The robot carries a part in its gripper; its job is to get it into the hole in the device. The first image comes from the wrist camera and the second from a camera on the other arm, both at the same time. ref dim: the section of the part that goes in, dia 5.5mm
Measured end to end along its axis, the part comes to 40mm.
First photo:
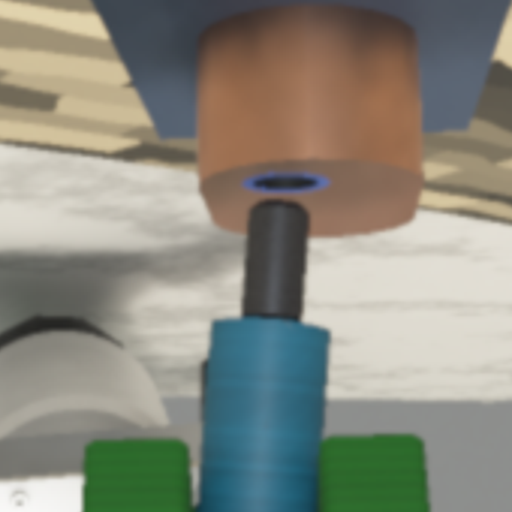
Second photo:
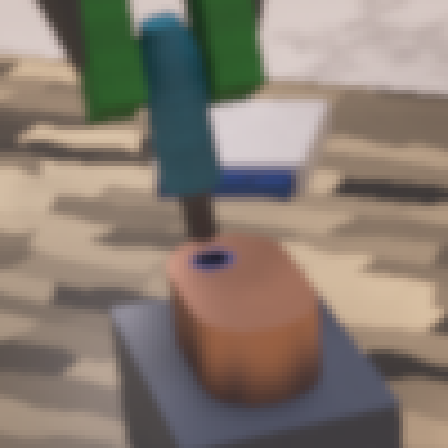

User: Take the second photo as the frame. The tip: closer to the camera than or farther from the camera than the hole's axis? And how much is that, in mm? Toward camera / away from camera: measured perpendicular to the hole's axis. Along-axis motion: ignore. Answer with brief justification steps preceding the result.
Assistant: The second photo: tip at (203, 238), hole at (212, 259)
The first photo: tip at (280, 203), hole at (285, 183)
Let g be the gap along the axis, d the offset away from the second photo's camera, and s the offset to the right in the second photo
s ≈ -1.1 mm
In the second photo it looks 3.7 mm out along the axis: 0.9 g + 0.44 d = 3.7
In the first photo it looks 1.8 mm out along the axis: 0.97 g - 0.22 d + 0.04 s = 1.8
Solving: g = 2.6 mm, d = 3.1 mm
So: 3.1 mm farther

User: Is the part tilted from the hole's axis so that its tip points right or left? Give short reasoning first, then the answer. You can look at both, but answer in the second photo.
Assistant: Tip at (203, 238)
30 mm back along its center line: (170, 76)
If it were straight, that would be at (187, 72)
The difference has a component of 17.0 px left
At about 6.17 px/mm, that's 17.0 / 6.17 = 2.8 mm
Its rear end leans asin(2.8 / 30) = 5° that way, so its tip points right
So: right
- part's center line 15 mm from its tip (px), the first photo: (267, 372)
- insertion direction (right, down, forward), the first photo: [-0.02, -1.00, 0.04]
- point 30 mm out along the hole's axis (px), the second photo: (196, 93)
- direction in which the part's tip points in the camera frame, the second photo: [0.18, 0.84, 0.50]
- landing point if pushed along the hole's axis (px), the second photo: (205, 252)
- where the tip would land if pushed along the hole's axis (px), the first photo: (279, 175)

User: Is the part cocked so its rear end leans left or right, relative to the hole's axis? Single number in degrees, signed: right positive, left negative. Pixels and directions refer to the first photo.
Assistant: -5

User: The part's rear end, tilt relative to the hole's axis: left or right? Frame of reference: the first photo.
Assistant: left
